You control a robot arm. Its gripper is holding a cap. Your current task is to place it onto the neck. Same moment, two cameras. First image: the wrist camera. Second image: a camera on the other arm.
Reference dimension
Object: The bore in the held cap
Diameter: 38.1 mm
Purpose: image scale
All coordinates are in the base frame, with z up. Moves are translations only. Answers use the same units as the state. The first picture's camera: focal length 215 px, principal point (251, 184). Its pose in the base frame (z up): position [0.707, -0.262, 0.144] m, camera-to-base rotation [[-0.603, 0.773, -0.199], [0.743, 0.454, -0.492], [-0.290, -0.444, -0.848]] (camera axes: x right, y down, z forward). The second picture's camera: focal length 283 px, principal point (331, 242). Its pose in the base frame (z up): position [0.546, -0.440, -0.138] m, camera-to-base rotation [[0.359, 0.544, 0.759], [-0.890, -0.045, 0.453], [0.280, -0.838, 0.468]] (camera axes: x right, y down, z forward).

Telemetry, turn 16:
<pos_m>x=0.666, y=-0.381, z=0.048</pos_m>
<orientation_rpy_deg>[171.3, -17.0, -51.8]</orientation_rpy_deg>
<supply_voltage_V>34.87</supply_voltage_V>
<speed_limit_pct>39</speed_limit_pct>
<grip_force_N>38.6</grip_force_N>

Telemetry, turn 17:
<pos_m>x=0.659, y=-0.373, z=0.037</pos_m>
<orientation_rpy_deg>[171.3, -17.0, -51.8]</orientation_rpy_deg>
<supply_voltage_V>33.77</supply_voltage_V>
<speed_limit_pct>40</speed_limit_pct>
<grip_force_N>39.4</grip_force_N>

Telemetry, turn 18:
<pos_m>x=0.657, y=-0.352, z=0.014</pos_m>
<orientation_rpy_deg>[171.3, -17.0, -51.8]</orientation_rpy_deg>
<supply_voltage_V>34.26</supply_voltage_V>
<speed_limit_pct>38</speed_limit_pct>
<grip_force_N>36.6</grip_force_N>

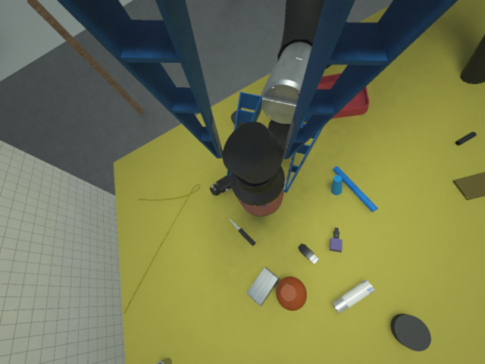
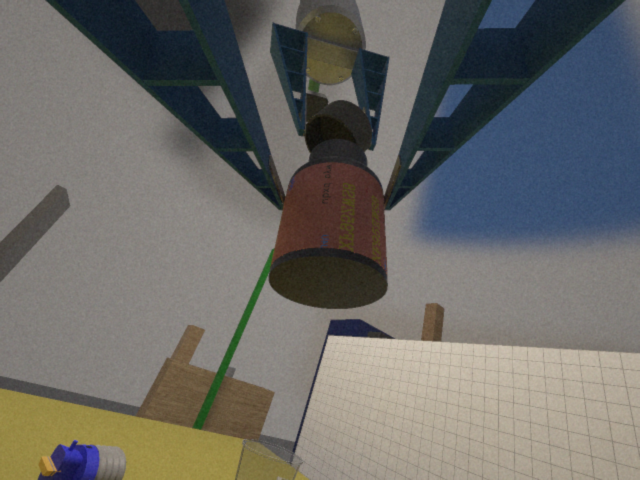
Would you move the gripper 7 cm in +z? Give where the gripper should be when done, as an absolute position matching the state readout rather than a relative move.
x=0.657, y=-0.352, z=0.084
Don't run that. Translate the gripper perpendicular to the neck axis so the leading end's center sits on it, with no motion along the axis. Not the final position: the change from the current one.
x=0.003, y=-0.006, z=0.001
